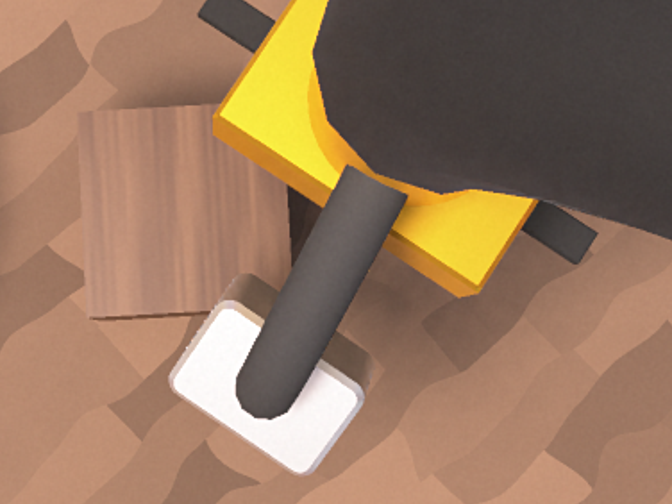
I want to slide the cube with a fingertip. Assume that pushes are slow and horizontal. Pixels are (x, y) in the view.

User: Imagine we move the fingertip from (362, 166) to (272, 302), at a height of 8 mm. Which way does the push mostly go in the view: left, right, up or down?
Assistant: down

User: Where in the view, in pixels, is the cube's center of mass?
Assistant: (186, 216)

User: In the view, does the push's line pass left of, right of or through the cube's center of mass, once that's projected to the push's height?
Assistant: Right of it

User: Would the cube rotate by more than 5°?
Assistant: Yes.
